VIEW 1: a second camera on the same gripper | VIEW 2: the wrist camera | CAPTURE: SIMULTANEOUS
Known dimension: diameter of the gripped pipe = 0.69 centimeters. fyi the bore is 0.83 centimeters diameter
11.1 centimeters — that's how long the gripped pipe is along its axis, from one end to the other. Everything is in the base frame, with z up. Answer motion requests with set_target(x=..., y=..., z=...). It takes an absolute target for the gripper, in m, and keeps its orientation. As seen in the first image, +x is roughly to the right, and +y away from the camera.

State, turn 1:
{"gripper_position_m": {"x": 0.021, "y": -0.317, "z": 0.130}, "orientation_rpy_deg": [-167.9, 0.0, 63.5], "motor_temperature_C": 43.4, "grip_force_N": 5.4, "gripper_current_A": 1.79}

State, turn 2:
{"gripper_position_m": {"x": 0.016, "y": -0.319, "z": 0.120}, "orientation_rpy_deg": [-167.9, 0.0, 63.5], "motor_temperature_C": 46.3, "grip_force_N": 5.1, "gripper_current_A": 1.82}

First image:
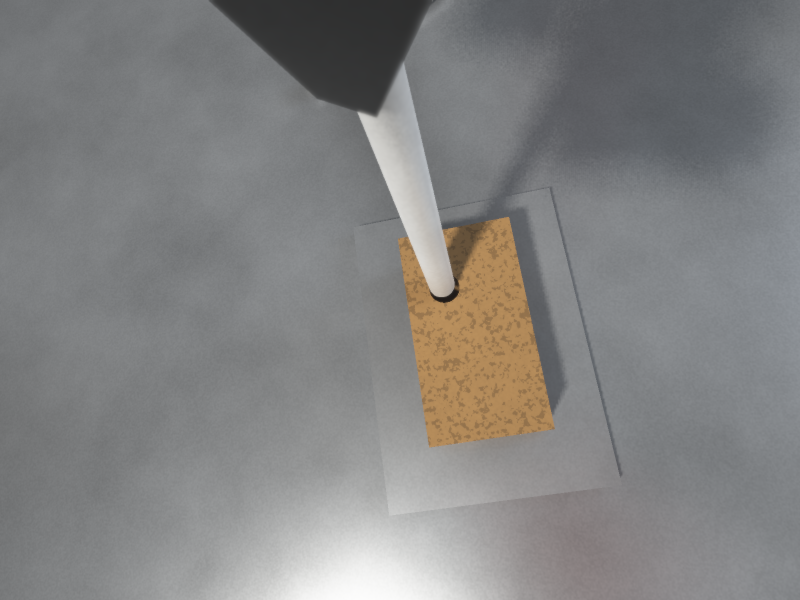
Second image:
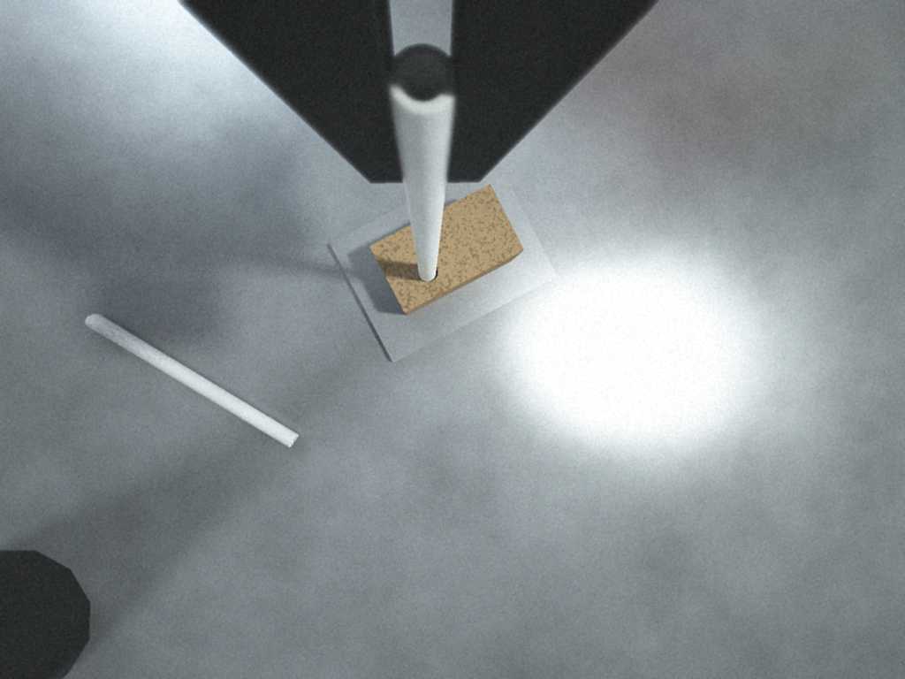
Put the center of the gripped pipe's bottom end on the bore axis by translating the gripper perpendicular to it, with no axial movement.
set_target(x=0.016, y=-0.320, z=0.120)

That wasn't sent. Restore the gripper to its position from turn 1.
set_target(x=0.021, y=-0.317, z=0.130)
